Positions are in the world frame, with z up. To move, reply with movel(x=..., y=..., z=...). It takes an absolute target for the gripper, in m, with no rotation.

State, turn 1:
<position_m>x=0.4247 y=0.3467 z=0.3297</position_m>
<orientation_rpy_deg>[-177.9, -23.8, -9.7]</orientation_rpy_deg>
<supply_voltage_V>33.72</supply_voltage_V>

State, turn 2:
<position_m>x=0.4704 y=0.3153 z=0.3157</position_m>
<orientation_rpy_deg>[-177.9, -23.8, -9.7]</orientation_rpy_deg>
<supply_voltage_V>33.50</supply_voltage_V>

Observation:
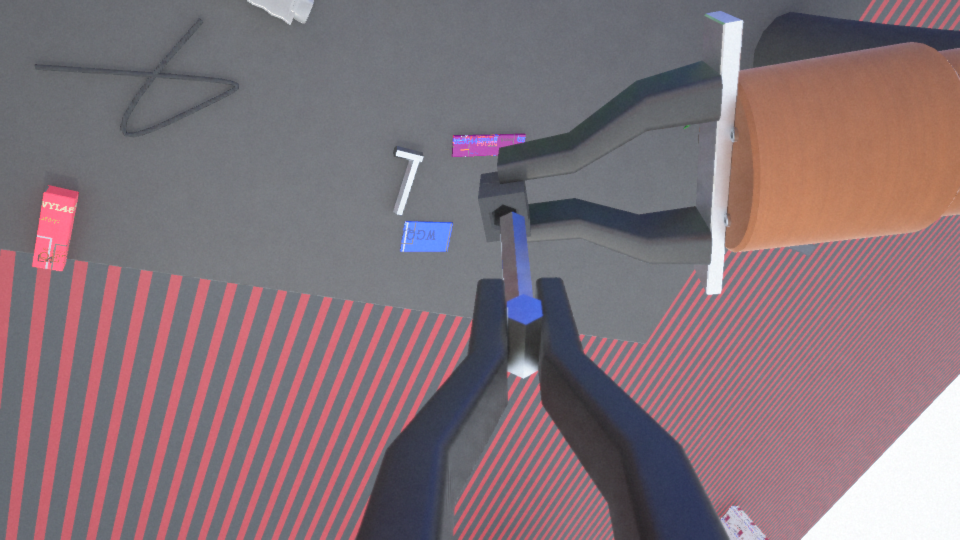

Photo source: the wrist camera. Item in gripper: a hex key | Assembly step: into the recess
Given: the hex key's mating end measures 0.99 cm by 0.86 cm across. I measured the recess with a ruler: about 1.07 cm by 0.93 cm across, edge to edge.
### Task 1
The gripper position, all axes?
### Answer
x=0.4704 y=0.3153 z=0.3157
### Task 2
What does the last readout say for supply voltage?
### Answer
33.50 V
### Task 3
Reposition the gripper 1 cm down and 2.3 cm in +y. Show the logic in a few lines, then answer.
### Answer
Now at x=0.4704 y=0.3153 z=0.3157
Move by x=0.0000 y=0.0230 z=-0.0100
x: 0.4704 + 0.0000 = 0.4704
y: 0.3153 + 0.0230 = 0.3383
z: 0.3157 - 0.0100 = 0.3057
Answer: movel(x=0.4704, y=0.3383, z=0.3057)
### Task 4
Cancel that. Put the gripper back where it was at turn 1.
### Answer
movel(x=0.4247, y=0.3467, z=0.3297)
